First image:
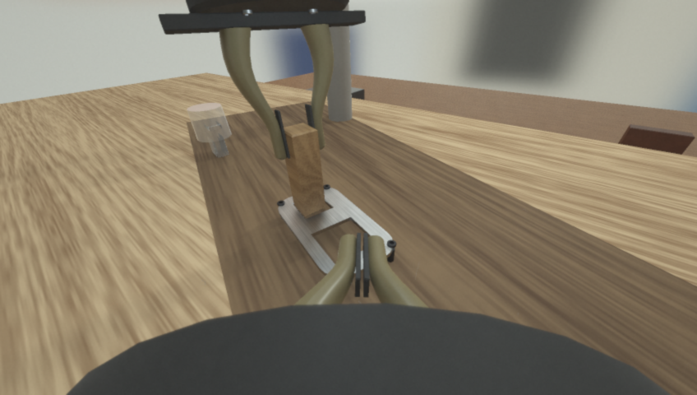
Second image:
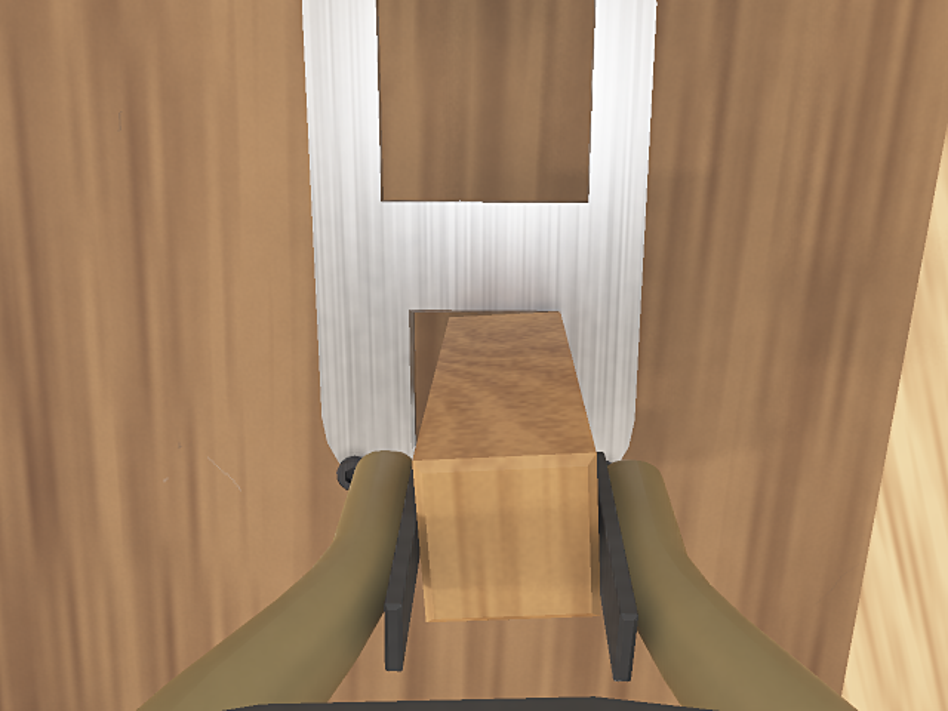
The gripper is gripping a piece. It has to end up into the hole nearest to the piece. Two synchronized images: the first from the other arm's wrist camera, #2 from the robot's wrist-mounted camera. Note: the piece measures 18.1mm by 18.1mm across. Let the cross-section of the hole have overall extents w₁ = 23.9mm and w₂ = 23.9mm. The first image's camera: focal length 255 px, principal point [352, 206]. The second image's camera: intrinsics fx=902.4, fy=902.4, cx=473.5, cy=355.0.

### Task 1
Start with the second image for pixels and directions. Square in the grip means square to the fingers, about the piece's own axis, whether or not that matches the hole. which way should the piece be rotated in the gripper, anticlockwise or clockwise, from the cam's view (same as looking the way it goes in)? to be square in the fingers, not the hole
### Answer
clockwise
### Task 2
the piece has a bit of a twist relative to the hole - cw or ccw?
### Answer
ccw
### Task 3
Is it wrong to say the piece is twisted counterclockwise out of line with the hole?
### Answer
No
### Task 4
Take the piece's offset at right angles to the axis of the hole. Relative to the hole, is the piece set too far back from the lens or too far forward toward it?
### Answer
Too far forward toward the lens, 4 mm.
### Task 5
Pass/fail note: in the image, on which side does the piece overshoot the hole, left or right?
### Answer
Right
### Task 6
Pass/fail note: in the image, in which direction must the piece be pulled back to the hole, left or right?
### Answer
Left
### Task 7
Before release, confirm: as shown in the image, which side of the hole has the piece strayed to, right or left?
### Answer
Right
